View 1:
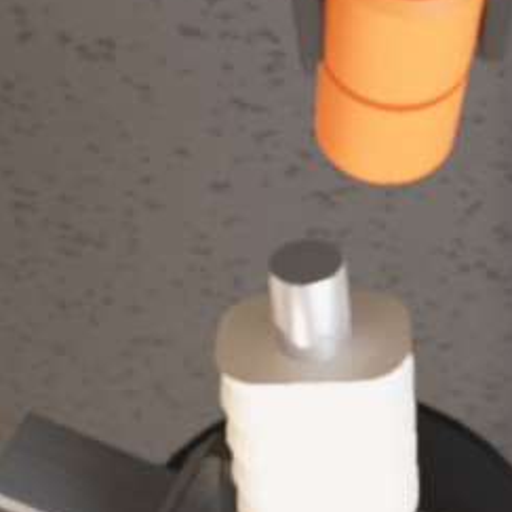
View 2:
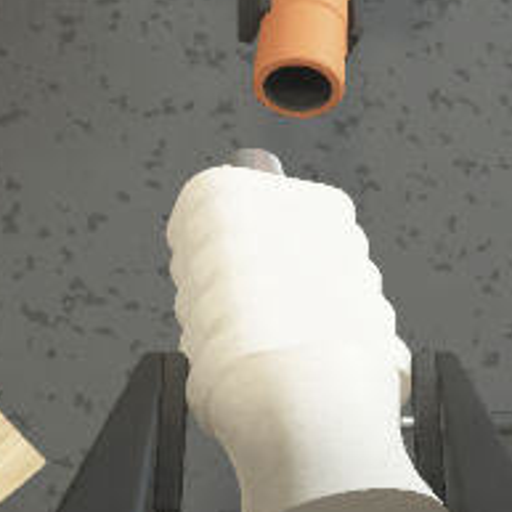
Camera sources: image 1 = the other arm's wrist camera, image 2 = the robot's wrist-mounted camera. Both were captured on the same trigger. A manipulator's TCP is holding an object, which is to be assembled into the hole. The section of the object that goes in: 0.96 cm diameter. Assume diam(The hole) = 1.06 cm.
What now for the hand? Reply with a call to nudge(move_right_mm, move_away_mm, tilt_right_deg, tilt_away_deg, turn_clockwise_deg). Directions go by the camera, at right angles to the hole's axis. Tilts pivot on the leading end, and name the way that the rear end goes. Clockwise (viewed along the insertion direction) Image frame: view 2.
nudge(6.0, 6.3, -13, 18, 0)
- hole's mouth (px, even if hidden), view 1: (384, 126)
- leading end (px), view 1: (306, 262)
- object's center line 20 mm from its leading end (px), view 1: (317, 380)
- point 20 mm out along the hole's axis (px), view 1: (370, 221)
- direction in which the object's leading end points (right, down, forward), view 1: [-0.04, -0.80, -0.60]
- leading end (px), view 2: (249, 173)
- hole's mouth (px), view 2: (297, 89)
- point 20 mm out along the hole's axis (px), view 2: (288, 185)
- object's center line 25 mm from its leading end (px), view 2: (277, 290)
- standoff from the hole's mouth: 2.33 cm
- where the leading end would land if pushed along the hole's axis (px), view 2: (264, 58)
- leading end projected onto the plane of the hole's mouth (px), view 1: (314, 154)

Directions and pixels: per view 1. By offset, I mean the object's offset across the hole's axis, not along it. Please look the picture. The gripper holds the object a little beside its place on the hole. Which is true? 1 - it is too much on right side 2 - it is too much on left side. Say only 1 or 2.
2

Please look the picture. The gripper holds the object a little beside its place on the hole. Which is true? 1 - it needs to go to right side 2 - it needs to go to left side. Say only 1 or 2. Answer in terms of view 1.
1
